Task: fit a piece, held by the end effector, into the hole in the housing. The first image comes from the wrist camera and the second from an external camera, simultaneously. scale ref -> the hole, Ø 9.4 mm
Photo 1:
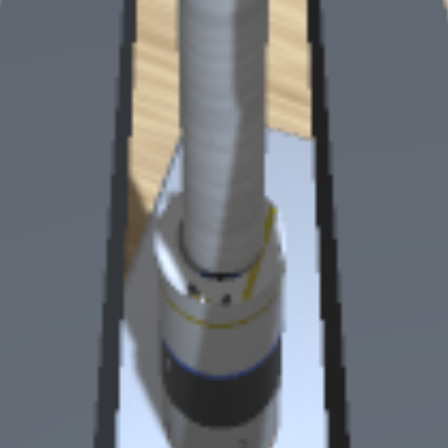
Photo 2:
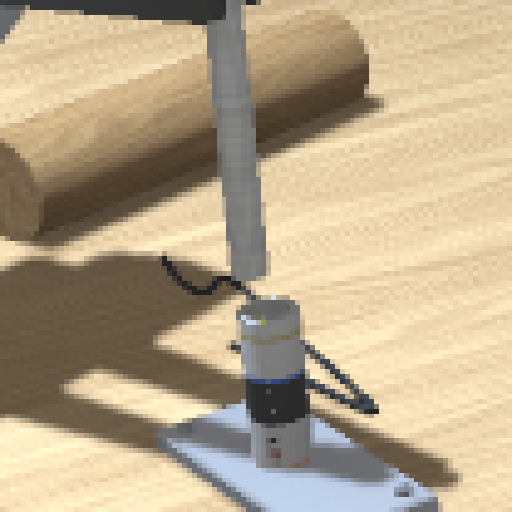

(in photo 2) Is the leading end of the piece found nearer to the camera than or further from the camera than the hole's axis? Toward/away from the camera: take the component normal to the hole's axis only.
Further
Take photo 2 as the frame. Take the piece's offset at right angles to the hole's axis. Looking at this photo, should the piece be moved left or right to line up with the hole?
It should be moved right.
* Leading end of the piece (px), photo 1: (223, 233)
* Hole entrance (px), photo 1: (220, 237)
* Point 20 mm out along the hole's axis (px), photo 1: (220, 124)
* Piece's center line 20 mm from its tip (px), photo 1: (223, 115)
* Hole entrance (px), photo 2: (268, 308)
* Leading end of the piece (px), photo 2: (250, 273)
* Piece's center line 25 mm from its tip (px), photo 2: (239, 169)
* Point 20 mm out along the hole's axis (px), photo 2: (260, 226)
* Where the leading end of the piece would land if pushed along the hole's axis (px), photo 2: (253, 305)
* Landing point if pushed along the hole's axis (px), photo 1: (223, 275)
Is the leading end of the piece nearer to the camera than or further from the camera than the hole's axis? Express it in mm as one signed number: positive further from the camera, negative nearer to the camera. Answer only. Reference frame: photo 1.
-4
